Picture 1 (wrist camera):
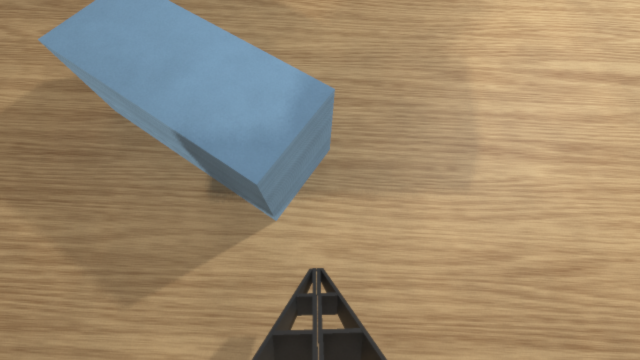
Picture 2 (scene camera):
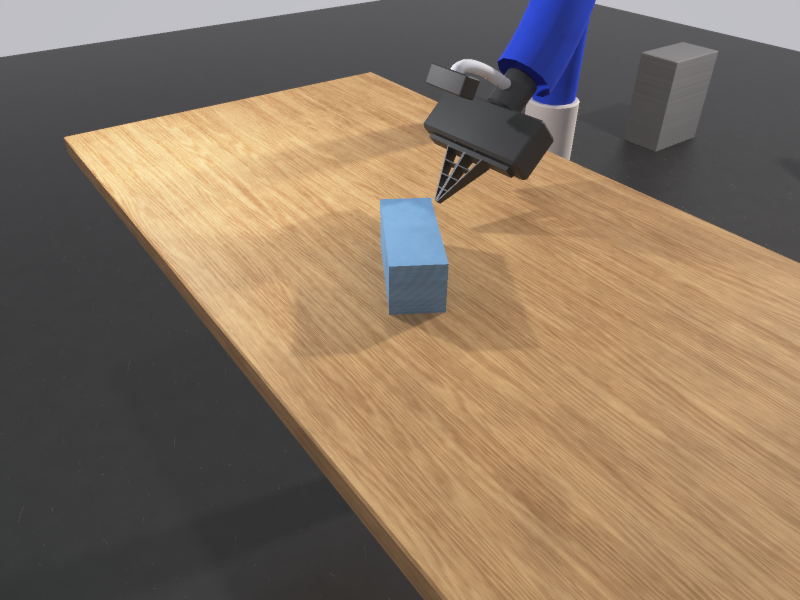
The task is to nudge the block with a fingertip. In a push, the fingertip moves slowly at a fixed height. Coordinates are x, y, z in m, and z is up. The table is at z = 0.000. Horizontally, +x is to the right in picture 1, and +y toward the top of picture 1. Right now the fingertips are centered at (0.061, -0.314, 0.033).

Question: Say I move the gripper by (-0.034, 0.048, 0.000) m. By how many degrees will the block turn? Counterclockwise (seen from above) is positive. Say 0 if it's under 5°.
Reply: 0

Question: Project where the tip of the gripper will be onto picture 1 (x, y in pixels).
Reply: (249, 174)

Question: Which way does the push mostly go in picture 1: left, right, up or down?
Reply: up

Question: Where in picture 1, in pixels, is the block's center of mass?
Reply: (203, 102)

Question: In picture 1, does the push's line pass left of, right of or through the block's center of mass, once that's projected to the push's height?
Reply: Through it

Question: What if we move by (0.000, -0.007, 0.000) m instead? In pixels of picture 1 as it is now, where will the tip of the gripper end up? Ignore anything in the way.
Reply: (316, 291)

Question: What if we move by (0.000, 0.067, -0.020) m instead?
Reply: (317, 159)
